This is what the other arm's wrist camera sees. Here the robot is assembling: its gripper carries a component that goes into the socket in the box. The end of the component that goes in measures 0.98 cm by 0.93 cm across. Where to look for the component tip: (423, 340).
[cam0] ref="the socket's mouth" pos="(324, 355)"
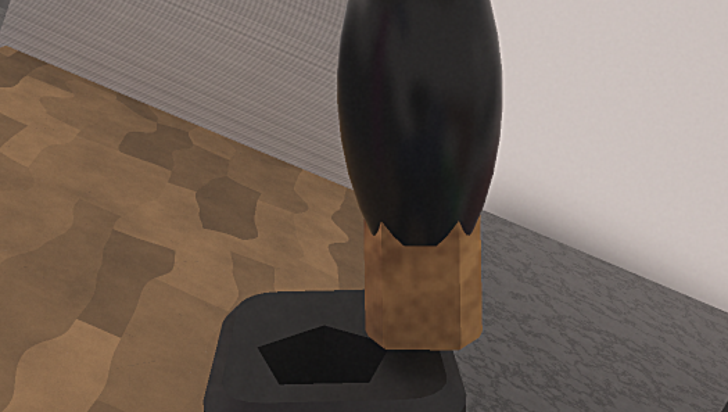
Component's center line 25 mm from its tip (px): (418, 37)
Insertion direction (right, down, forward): [0.03, 0.97, 0.23]
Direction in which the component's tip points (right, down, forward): [0.01, 1.00, -0.02]
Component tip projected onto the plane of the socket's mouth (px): (423, 355)
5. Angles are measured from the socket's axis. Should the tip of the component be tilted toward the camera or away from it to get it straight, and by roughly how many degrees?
Away from the camera, 14°
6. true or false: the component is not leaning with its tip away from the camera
true
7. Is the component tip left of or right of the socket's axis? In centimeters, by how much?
Right, 0.8 cm
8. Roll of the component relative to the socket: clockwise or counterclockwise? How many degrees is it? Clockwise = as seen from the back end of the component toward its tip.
Clockwise, 7 deg
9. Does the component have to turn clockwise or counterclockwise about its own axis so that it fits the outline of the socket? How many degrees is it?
Counterclockwise, 7 deg
